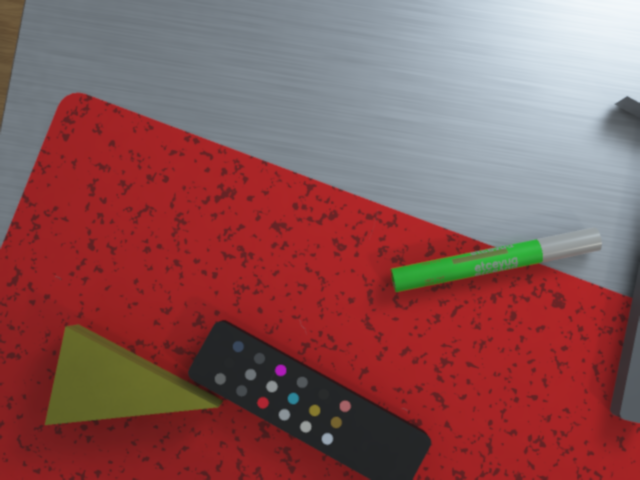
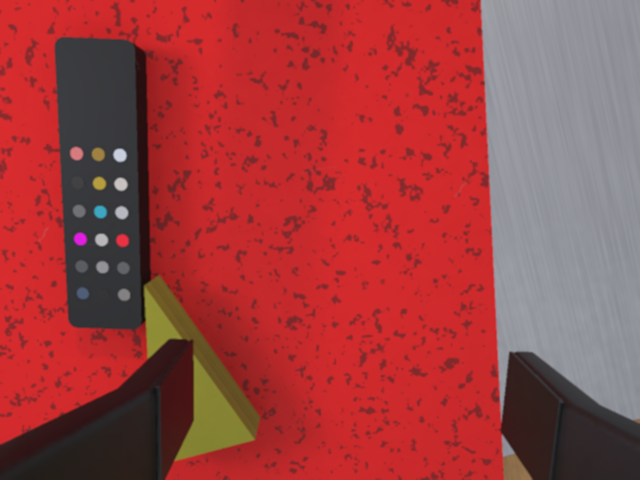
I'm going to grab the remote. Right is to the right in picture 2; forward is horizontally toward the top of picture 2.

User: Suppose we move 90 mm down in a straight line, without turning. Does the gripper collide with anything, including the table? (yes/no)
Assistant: no
